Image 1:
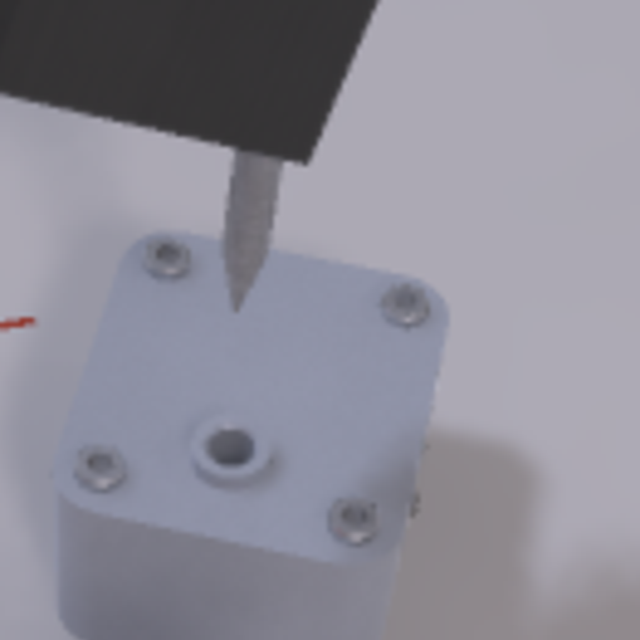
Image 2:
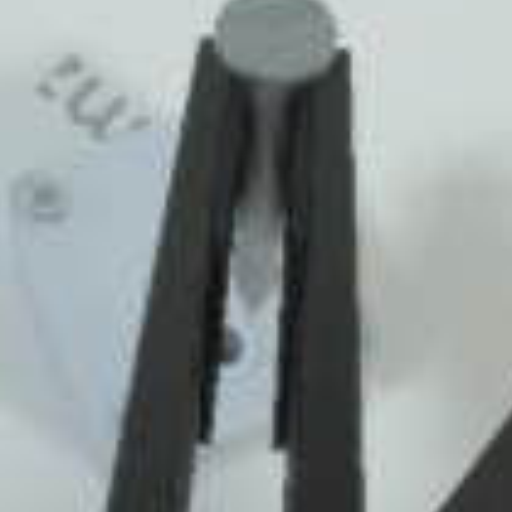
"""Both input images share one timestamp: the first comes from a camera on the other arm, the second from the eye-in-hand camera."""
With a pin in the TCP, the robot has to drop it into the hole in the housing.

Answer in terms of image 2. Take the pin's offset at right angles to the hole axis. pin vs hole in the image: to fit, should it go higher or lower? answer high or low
high
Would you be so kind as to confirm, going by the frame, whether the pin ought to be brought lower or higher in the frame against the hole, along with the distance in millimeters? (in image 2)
Higher, 1.2 mm
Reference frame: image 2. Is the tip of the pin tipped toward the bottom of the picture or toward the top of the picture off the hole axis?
down
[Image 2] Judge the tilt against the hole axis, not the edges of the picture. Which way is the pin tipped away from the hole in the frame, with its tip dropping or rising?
dropping
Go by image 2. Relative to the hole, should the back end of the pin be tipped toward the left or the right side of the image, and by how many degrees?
Toward the right side, 7 degrees
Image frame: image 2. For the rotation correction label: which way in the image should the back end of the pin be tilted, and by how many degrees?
Right, 7°
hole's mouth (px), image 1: (231, 445)
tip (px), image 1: (235, 310)
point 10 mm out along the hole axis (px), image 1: (236, 387)
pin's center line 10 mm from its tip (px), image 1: (248, 224)
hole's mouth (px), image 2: (222, 345)
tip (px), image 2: (252, 313)
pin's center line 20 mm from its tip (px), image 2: (260, 216)
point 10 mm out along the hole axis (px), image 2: (234, 328)
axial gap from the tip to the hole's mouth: 23.5 mm
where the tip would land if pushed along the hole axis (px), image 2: (222, 353)
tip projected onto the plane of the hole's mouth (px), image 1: (224, 451)
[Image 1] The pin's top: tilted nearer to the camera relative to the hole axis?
no
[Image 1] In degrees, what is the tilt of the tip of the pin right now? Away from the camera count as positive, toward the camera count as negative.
-18°
